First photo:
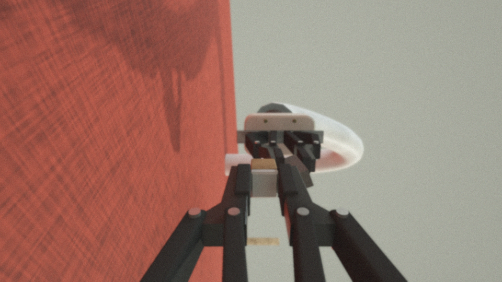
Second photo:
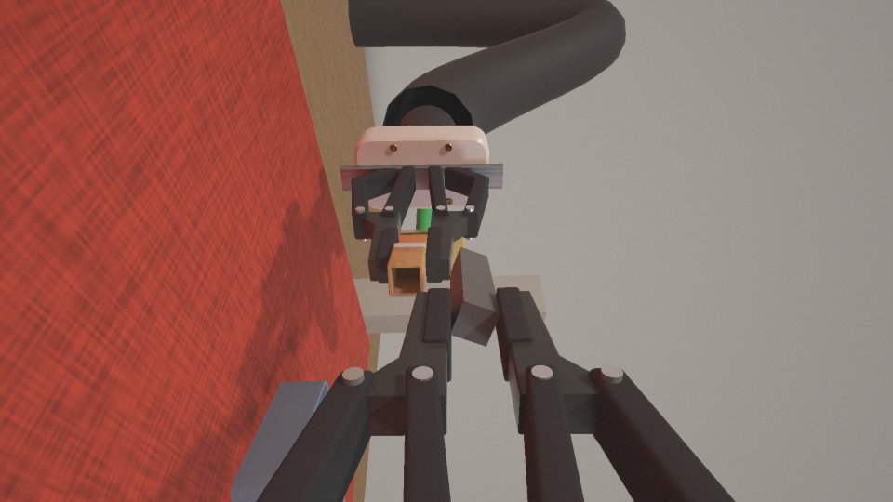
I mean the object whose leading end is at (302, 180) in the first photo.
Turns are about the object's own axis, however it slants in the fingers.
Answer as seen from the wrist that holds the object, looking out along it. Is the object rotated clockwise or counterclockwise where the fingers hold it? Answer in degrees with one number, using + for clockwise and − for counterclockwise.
21
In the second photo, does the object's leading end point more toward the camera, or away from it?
Away
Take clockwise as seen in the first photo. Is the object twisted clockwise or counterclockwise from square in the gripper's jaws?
Counterclockwise
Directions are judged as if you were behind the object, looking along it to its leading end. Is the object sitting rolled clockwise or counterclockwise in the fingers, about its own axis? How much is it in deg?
Clockwise, 21°
